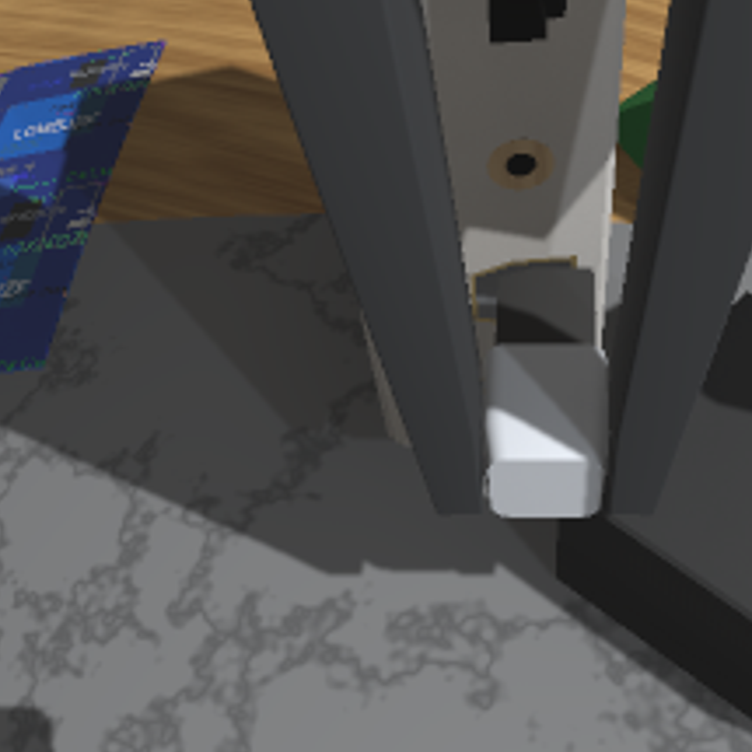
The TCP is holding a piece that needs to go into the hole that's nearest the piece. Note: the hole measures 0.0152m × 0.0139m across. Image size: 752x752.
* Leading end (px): (545, 297)

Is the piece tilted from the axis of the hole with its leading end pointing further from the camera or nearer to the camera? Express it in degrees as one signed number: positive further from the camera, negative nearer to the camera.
4

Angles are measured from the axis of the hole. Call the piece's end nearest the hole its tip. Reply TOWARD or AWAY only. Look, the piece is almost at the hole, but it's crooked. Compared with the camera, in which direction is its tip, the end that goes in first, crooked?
AWAY
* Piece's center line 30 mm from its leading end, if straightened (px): (570, 449)
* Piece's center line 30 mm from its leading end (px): (545, 442)
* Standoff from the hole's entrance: 0.001 m
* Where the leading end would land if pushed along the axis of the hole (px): (544, 291)
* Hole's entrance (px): (523, 293)

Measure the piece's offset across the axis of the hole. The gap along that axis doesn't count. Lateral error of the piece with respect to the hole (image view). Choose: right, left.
Right

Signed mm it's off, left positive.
-3 mm

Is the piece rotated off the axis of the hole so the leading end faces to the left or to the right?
Right

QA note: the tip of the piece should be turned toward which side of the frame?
Left
